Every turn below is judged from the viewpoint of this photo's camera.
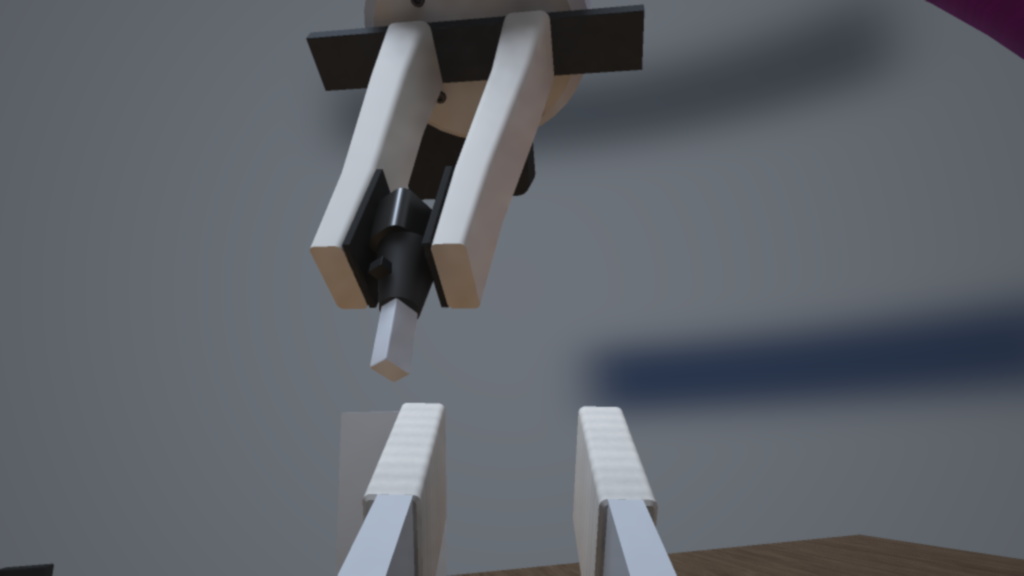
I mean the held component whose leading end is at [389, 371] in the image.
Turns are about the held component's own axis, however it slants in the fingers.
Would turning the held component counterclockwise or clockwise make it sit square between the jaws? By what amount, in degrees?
30° clockwise

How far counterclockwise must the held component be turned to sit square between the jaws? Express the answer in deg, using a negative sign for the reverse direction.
-30
